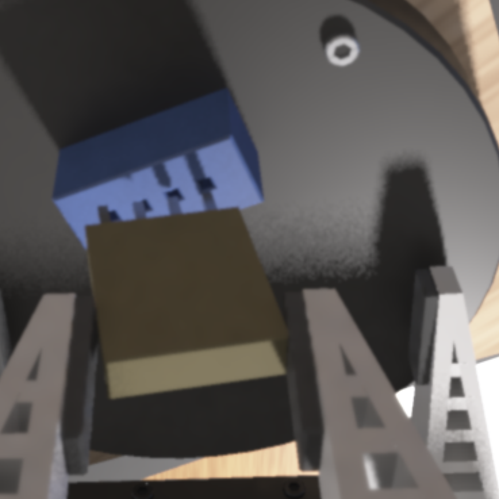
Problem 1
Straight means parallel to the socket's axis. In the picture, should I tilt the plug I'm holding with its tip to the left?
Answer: No

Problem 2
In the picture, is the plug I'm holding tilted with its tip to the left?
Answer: Yes

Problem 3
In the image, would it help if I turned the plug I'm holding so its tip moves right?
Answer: Yes

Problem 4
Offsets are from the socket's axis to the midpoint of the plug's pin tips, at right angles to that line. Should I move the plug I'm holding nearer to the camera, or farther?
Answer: I should move it farther.

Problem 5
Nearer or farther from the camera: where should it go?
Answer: farther

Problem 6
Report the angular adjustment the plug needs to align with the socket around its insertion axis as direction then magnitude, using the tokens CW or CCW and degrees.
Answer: CCW 22

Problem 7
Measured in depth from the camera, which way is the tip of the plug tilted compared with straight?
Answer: Away from the camera
